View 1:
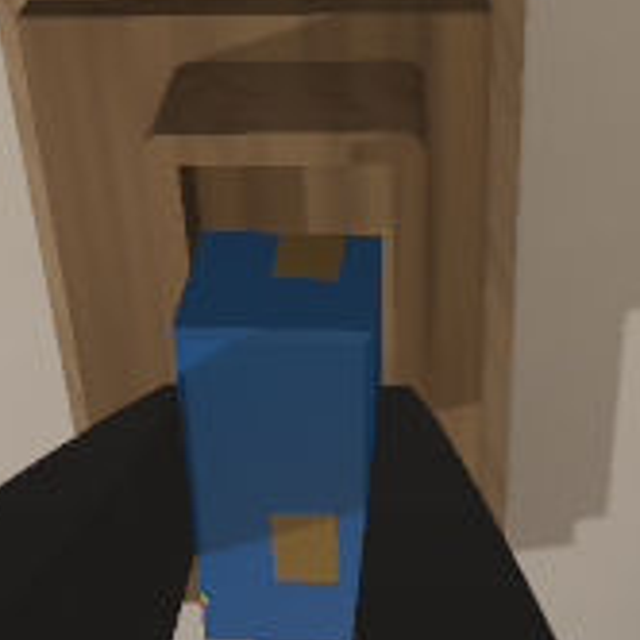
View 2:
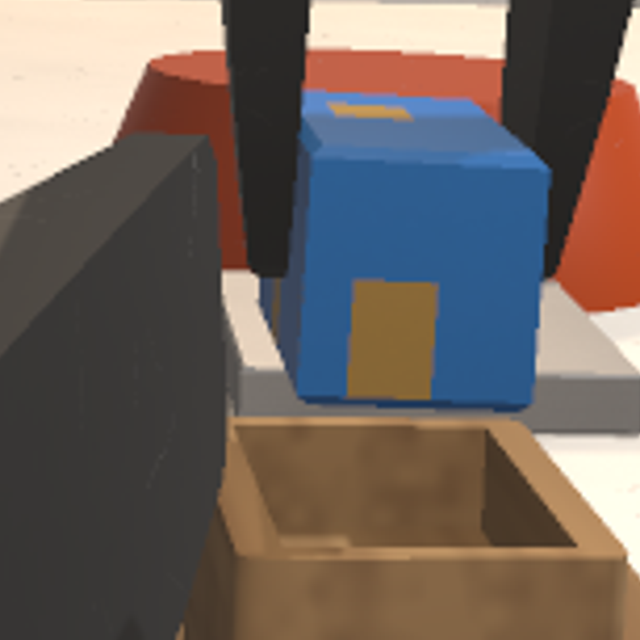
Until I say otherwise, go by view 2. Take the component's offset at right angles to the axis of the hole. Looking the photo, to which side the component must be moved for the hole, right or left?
Right
